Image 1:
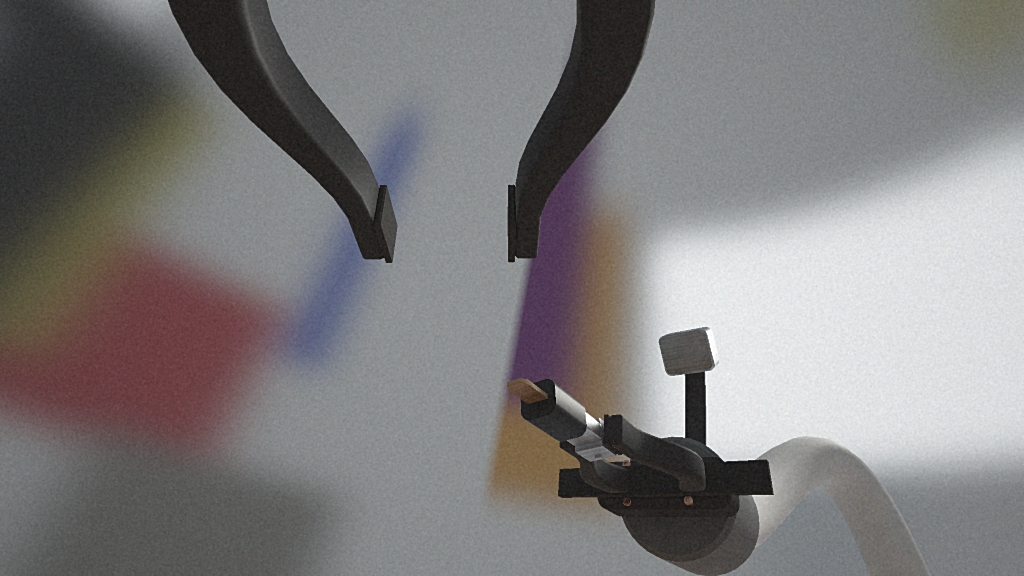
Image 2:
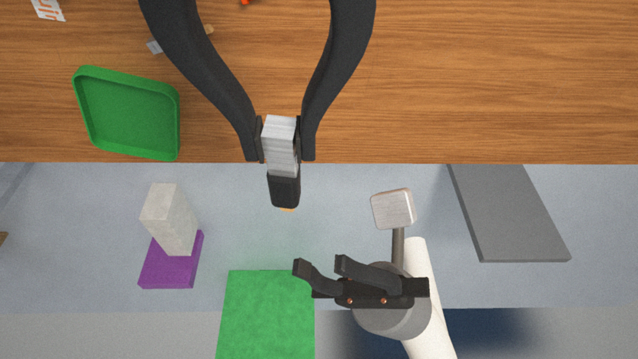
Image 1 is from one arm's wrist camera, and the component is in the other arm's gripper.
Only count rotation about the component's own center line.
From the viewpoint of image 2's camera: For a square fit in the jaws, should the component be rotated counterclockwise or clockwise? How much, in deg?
8° counterclockwise

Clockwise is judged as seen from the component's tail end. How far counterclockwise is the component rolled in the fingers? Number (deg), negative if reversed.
-8
